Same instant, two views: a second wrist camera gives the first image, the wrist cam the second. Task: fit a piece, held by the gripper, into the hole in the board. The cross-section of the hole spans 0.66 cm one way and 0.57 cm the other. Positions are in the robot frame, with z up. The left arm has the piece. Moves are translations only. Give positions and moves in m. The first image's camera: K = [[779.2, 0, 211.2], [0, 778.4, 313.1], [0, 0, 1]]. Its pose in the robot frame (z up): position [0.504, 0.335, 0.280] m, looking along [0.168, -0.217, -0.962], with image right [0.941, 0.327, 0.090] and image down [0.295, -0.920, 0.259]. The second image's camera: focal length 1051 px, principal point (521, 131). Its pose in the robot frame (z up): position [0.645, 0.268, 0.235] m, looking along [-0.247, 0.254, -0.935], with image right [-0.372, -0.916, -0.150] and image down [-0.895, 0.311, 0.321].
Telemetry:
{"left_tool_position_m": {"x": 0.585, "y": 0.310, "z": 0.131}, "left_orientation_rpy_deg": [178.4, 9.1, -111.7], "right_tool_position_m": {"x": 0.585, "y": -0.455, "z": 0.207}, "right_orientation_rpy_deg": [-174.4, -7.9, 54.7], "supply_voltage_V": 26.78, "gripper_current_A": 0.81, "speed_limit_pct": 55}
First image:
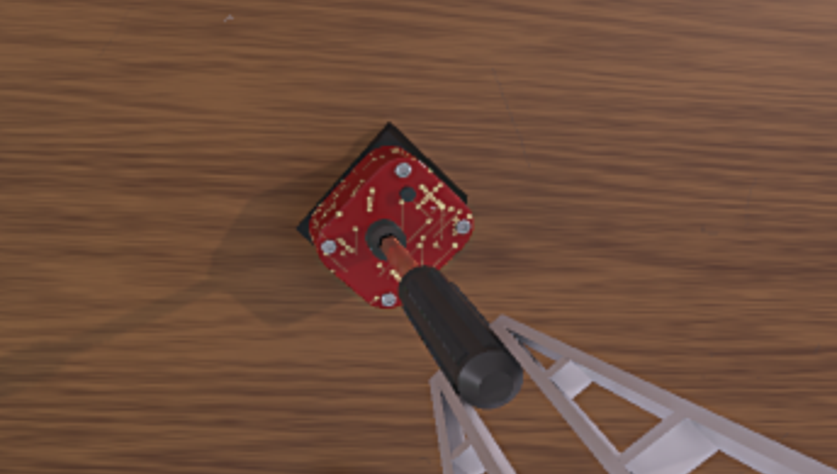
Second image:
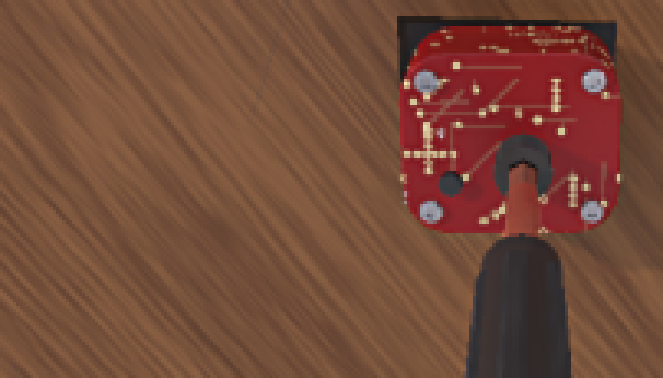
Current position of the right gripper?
{"x": 0.585, "y": -0.455, "z": 0.207}
